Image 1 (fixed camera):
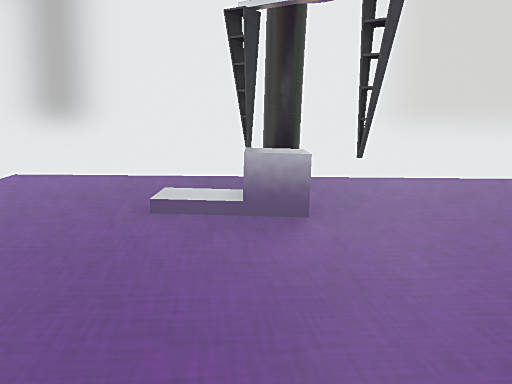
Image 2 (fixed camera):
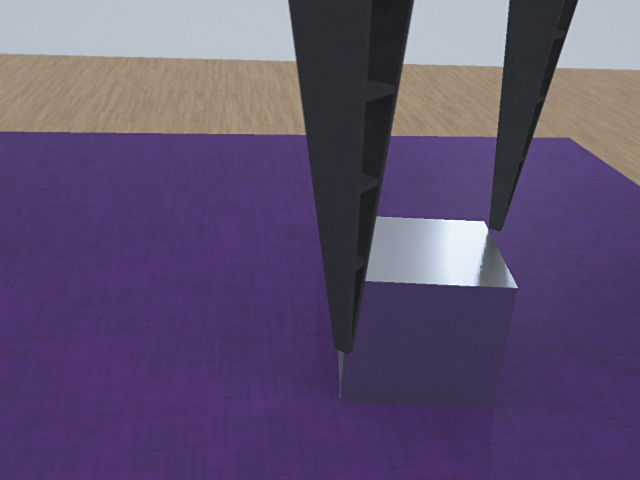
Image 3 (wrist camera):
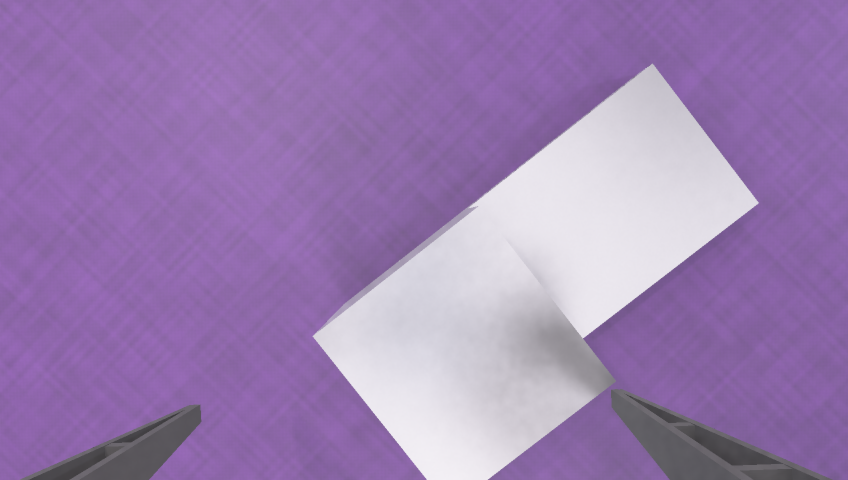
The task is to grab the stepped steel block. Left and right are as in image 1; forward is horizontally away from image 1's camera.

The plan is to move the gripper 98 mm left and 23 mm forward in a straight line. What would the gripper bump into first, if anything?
The stepped steel block
